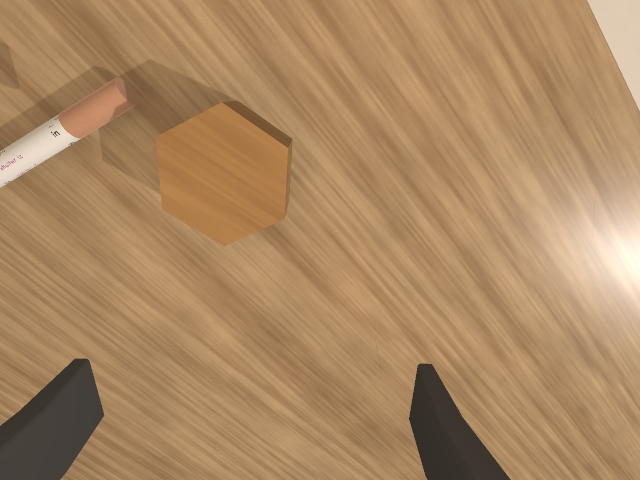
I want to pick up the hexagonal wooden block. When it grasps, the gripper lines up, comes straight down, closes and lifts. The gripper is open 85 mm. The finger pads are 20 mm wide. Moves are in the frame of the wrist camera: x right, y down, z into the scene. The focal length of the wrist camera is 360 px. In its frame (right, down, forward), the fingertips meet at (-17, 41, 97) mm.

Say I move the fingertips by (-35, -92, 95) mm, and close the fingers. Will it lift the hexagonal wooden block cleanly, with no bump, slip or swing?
Yes

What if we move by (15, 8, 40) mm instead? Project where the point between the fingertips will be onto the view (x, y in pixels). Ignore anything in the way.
(314, 368)
